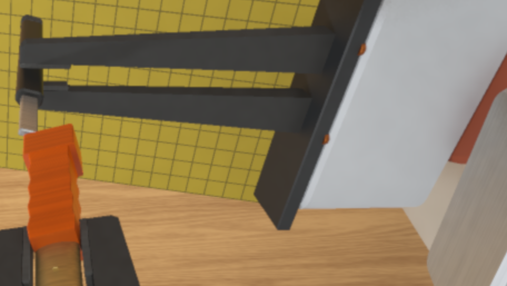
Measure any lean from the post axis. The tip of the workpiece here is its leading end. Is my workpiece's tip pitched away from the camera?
No.

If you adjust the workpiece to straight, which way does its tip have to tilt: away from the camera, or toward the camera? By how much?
Away from the camera, 2.1 degrees

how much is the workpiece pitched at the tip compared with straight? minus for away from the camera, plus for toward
+2.1°

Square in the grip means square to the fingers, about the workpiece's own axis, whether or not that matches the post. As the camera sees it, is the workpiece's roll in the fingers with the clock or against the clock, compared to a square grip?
against the clock

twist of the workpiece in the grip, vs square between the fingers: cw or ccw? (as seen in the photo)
ccw

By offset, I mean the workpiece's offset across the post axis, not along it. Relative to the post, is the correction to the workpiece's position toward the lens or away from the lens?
Toward the lens

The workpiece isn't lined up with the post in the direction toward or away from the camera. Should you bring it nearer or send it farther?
Nearer

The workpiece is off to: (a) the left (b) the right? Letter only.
b

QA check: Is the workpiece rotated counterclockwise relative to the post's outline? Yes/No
Yes
